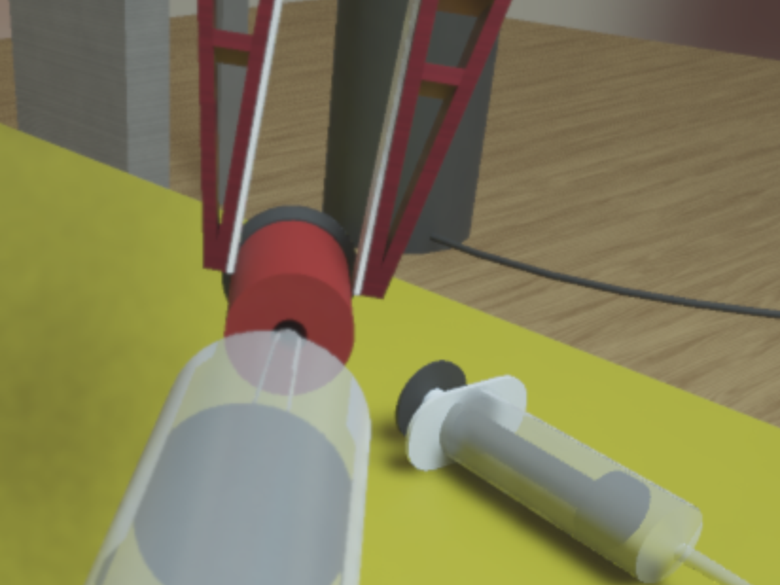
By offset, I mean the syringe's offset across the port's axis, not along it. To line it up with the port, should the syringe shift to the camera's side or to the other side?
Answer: the other side

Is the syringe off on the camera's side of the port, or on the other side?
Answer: the camera's side

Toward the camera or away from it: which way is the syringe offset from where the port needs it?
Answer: Toward

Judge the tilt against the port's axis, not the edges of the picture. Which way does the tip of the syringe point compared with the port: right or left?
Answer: Right

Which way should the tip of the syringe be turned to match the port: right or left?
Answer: Left
